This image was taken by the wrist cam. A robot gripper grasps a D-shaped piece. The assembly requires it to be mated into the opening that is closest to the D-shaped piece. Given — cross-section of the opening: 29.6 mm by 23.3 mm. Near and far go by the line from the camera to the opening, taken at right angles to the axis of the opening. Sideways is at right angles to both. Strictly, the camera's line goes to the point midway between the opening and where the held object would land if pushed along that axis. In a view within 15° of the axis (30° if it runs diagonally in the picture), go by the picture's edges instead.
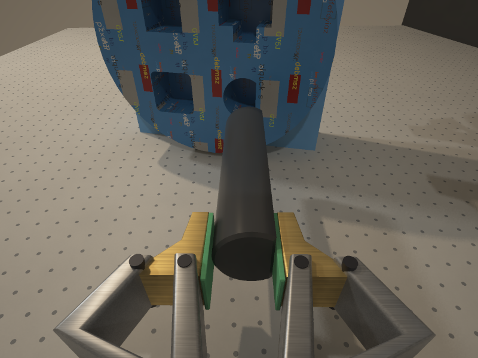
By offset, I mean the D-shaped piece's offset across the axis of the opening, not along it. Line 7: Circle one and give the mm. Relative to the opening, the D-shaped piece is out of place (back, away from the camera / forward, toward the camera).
Back, away from the camera, 4 mm

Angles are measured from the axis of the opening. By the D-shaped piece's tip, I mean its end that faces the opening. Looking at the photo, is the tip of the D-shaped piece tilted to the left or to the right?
To the left.

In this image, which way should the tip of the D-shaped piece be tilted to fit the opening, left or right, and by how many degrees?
Right, 11 degrees

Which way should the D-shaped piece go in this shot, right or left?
It should go left.
